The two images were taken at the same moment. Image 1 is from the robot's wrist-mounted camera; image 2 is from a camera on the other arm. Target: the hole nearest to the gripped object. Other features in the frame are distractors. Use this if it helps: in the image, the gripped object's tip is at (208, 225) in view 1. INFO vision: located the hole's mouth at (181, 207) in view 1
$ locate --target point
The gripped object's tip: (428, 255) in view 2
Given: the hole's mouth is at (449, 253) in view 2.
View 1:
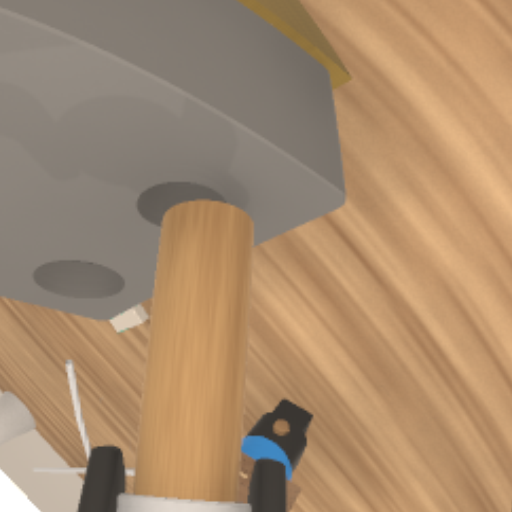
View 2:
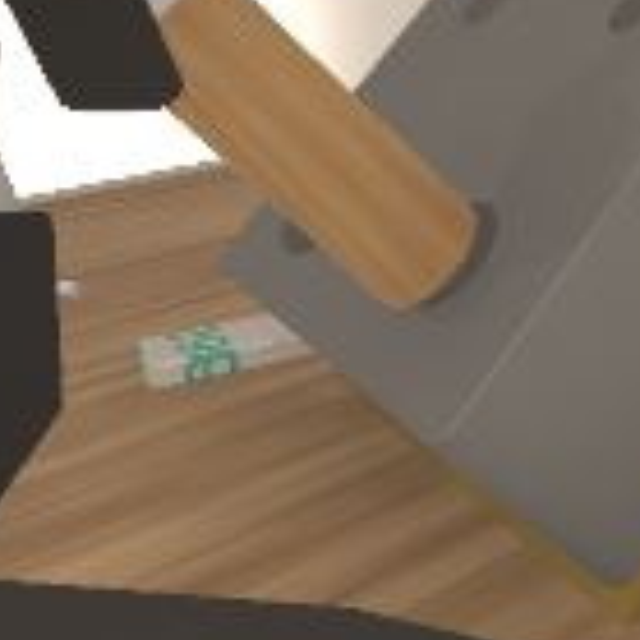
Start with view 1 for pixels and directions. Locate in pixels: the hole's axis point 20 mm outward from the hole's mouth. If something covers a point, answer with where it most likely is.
(176, 296)
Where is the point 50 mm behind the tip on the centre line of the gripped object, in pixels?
(186, 487)
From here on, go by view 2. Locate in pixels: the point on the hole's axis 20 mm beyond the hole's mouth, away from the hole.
(355, 170)
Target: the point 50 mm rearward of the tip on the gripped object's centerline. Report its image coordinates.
(166, 12)
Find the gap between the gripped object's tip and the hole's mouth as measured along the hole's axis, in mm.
5.4 mm
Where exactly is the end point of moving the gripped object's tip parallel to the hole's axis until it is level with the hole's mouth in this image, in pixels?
(453, 278)
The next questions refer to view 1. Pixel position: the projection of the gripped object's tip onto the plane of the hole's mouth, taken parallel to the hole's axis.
(209, 202)
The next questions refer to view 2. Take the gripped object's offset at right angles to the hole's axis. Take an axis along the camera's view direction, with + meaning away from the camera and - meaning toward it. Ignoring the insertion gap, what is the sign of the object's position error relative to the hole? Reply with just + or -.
-
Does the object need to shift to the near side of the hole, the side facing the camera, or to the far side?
far
